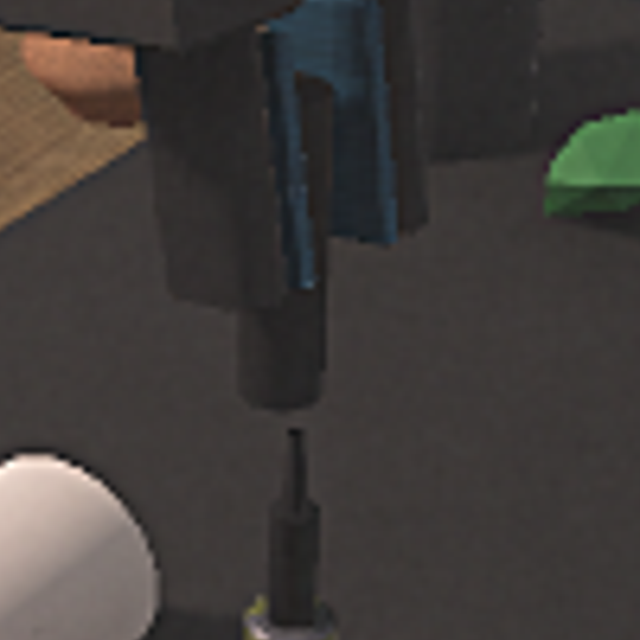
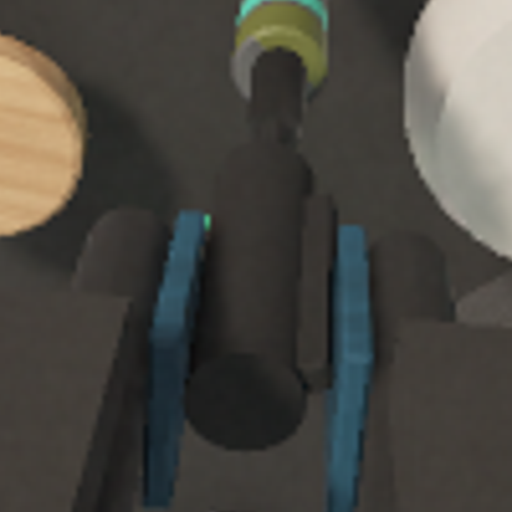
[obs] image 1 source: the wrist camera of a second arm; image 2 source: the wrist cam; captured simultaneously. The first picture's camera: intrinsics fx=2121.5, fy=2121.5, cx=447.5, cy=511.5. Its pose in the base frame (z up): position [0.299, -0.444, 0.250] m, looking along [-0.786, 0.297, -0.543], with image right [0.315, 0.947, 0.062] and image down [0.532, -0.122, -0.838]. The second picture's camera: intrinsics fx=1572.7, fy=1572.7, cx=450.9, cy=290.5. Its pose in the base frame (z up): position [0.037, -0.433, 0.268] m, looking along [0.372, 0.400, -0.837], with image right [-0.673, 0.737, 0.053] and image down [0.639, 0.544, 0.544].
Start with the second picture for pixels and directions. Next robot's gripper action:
Shift the grasped marker cap 2.1 mm further from the camera. Then guide it straight on.
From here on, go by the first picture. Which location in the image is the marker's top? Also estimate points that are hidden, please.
(296, 432)
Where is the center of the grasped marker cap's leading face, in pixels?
(280, 391)
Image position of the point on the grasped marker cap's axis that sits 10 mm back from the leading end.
(282, 311)
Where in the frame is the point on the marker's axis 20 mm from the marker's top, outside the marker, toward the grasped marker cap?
(300, 271)
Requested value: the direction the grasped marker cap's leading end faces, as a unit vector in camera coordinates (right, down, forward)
[-0.06, 0.84, 0.54]
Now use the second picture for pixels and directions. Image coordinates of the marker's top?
(269, 179)
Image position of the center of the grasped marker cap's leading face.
(265, 183)
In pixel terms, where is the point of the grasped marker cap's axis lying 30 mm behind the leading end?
(248, 361)
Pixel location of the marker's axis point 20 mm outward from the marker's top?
(260, 286)
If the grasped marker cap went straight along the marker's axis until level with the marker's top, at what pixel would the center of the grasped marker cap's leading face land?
(267, 160)
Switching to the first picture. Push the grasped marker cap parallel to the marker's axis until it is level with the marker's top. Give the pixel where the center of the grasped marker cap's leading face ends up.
(279, 426)
